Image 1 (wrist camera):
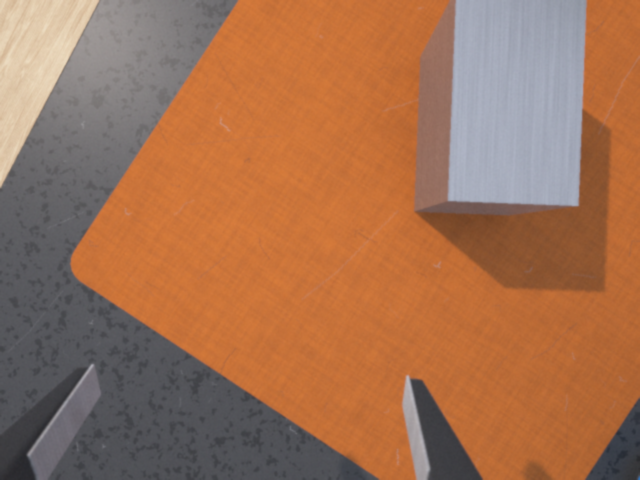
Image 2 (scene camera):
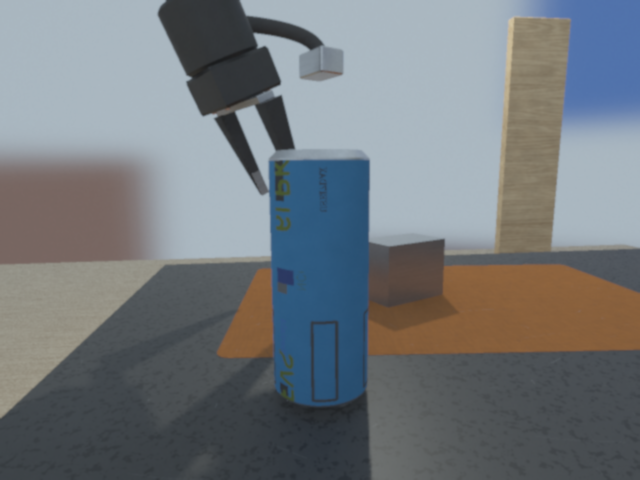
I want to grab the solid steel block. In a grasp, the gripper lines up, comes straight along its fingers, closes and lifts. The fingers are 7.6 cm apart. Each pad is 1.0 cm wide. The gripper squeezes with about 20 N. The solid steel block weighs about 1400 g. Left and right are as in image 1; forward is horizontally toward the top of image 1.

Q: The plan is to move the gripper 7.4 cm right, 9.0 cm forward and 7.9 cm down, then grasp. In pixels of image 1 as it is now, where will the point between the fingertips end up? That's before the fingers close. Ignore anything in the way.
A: (454, 112)

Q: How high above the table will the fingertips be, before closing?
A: 2.0 cm

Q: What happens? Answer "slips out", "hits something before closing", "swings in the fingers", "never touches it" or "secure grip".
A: secure grip

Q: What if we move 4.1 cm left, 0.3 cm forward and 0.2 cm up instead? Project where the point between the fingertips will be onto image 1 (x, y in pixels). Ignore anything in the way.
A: (81, 374)

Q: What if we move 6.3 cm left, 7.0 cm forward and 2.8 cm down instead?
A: (62, 130)

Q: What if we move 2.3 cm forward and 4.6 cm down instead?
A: (271, 275)
